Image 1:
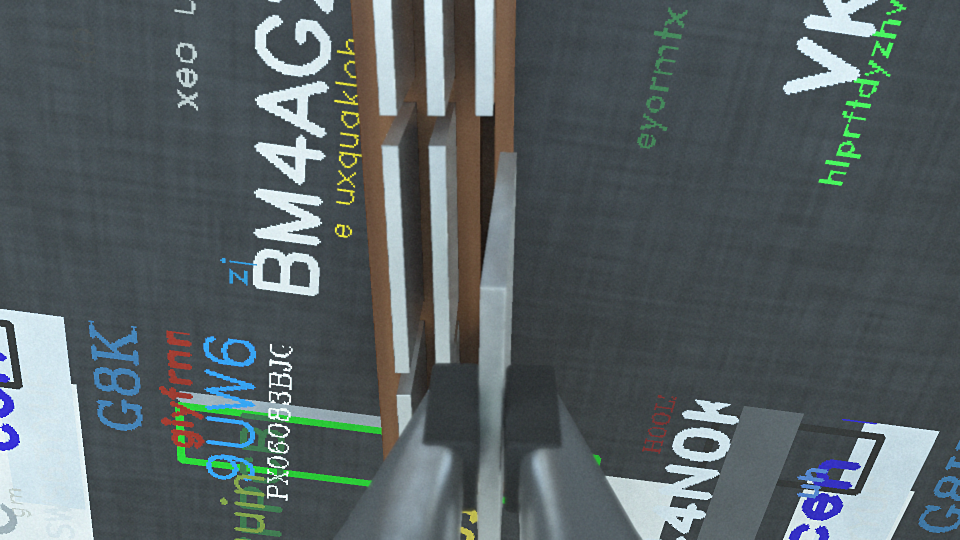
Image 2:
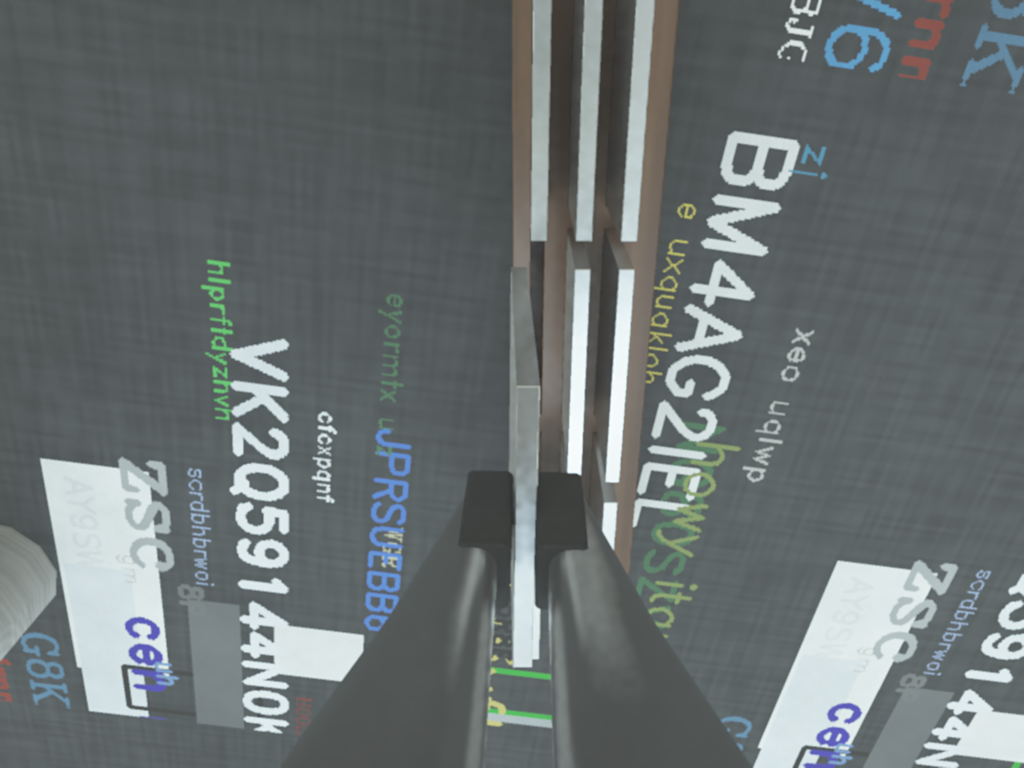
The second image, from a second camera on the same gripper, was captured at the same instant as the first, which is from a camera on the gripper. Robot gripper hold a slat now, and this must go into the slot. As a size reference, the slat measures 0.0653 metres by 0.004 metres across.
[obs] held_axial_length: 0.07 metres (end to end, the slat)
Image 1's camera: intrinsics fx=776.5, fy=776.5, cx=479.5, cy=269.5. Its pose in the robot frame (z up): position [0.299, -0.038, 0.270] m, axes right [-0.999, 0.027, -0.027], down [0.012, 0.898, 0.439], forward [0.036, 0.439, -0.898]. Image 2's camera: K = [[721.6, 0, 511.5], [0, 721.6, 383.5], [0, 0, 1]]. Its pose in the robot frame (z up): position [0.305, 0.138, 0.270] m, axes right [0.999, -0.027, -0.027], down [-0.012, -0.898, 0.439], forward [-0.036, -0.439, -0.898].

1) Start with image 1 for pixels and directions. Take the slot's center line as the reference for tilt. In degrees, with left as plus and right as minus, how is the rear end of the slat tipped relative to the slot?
+2°
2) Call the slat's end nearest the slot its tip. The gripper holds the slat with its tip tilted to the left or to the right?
The tip is tilted to the right.
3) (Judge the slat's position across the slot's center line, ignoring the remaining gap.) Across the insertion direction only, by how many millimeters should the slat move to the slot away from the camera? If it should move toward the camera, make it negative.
-1 mm
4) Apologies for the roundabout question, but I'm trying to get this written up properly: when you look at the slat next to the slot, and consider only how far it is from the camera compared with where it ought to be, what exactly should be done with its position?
Move it closer to the camera
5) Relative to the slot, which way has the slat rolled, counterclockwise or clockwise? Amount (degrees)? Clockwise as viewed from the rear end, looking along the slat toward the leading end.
1 deg clockwise
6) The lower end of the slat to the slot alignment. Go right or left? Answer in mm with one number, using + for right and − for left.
-5
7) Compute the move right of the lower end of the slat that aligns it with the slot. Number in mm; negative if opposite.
-5
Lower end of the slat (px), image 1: (505, 274)
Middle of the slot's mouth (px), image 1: (487, 208)
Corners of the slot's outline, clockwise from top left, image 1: (479, 102), (494, 102), (493, 302), (480, 302)
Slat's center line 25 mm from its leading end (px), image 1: (501, 322)
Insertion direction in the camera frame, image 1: [0.03, -0.44, 0.90]
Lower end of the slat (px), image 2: (517, 381)
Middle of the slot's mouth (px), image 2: (536, 327)
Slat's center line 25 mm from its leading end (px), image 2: (519, 425)
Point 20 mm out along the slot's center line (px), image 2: (536, 351)
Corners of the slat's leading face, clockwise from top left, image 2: (510, 266), (526, 266), (522, 481), (509, 481)
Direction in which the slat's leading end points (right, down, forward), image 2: [-0.01, -0.43, 0.90]
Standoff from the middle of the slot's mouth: 43 mm
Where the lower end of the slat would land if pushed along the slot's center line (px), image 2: (519, 324)
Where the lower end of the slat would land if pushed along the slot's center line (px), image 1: (504, 211)
